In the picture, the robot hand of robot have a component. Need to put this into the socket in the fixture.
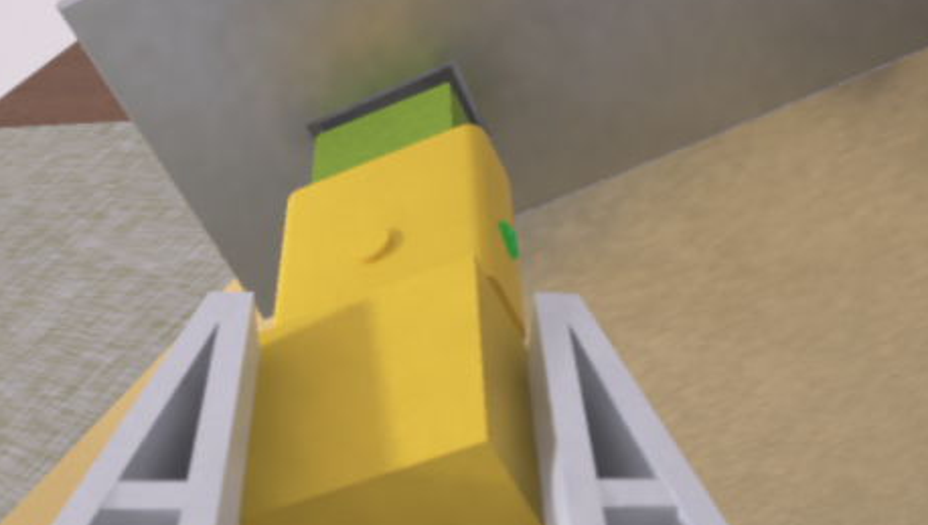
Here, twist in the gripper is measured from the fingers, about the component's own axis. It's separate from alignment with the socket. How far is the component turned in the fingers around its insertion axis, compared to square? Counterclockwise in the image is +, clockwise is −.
26°
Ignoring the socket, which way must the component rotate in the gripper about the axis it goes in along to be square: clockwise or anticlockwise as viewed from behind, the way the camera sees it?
clockwise
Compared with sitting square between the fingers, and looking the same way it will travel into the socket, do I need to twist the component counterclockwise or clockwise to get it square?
clockwise
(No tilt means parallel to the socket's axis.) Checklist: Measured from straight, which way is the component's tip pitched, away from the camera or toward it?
The tip is pitched 8° toward the camera.
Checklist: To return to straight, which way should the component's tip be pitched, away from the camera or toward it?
The tip should be pitched 8° away from the camera.
